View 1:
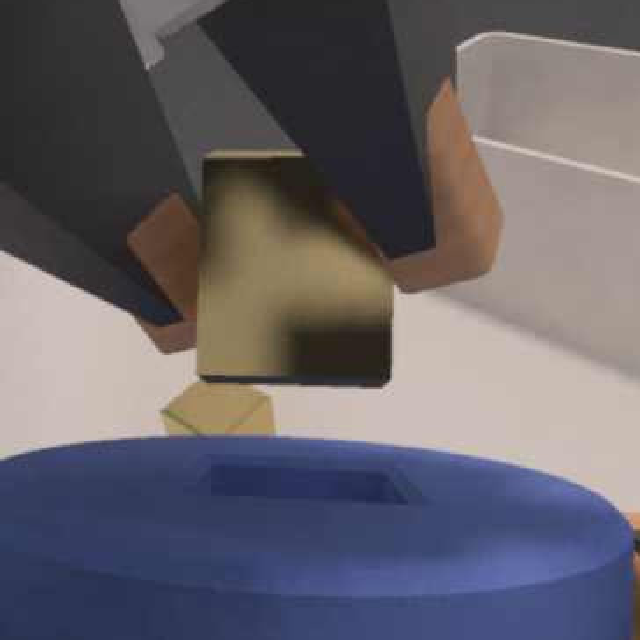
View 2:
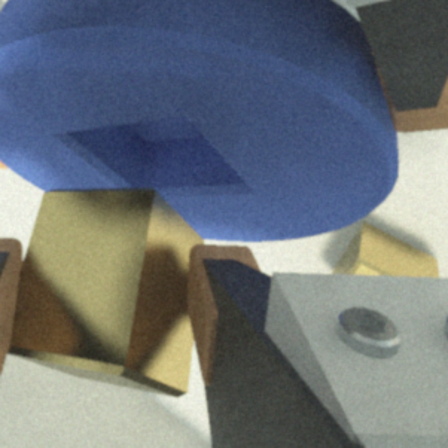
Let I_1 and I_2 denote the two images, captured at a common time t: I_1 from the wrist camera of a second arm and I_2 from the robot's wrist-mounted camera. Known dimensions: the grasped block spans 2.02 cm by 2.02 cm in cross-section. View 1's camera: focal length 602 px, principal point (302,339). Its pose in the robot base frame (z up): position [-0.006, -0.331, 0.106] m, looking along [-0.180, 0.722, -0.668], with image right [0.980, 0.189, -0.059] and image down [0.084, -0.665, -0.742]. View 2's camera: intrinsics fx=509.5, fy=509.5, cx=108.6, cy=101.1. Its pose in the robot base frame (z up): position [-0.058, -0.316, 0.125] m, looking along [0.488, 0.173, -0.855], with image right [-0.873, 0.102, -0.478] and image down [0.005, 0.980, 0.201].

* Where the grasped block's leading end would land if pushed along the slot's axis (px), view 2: (140,150)
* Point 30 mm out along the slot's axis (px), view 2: (118,337)
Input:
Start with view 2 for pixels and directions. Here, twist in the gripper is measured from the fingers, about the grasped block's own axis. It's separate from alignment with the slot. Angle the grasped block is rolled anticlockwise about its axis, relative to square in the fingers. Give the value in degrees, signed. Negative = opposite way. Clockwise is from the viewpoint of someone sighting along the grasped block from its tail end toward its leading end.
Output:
30
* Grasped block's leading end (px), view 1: (301,384)
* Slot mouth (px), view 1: (299,474)
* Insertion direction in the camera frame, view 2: [0.23, -0.83, 0.50]
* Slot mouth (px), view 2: (154,164)
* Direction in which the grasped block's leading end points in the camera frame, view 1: [-0.03, 1.00, -0.05]
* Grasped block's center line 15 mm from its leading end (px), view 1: (304,258)
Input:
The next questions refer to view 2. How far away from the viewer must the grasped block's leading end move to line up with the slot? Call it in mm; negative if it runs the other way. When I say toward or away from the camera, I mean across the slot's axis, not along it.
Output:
4.3
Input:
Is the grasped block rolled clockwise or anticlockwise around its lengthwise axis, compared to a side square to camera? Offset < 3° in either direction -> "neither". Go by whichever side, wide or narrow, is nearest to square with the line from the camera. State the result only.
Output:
Anticlockwise
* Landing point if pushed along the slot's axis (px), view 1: (296,482)
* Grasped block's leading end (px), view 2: (127,211)
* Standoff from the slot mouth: 11.5 mm
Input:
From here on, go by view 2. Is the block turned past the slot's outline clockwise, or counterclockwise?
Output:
clockwise
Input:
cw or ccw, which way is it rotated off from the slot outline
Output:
cw
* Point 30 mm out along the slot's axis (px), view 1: (310,239)
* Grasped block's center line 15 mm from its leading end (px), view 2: (108,304)
